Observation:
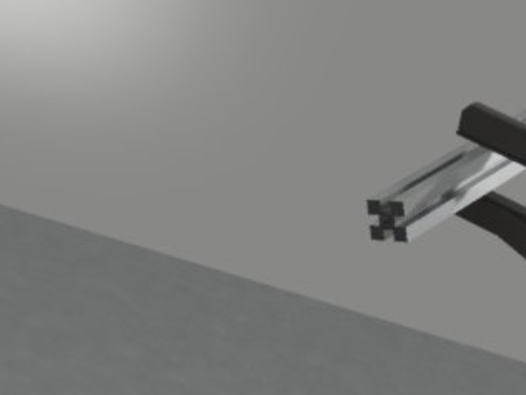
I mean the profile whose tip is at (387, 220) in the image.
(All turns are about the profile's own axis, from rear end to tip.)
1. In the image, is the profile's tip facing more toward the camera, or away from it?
toward

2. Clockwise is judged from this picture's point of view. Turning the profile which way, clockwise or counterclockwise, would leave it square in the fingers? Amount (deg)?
clockwise, 20°
